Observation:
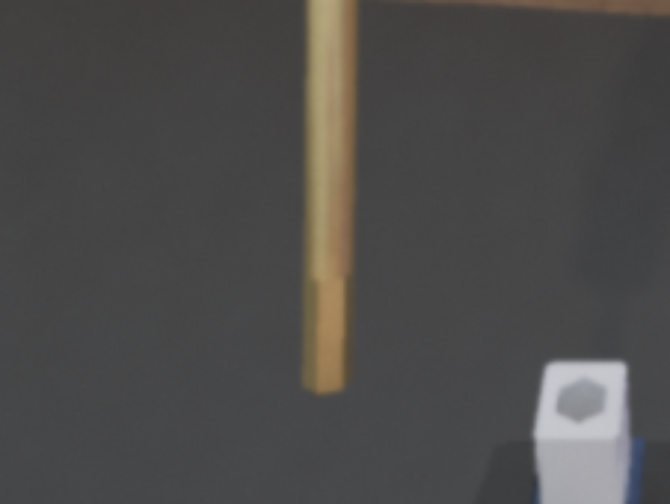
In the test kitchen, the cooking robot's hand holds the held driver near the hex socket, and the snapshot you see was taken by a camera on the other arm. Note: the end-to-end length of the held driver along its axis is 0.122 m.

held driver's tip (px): (328, 384)
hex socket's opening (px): (581, 399)
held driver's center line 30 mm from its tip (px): (331, 41)
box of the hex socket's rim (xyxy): [555, 377, 607, 422]
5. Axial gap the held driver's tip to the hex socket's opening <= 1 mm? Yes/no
yes
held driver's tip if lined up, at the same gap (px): (581, 393)
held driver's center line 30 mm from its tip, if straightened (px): (276, 100)
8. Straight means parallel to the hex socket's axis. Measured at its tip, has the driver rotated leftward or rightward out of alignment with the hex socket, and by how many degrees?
Leftward, 8°
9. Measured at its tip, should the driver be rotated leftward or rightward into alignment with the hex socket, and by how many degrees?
Rightward, 8°
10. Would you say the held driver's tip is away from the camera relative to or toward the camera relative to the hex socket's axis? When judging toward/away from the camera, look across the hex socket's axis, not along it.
away
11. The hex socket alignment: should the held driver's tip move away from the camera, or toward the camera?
toward
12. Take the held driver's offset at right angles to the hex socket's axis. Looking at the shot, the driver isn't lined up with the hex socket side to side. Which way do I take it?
Right
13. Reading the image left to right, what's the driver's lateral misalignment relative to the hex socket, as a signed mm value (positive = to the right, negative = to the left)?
-21 mm
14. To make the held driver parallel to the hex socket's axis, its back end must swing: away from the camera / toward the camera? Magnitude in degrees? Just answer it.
toward, 20 degrees
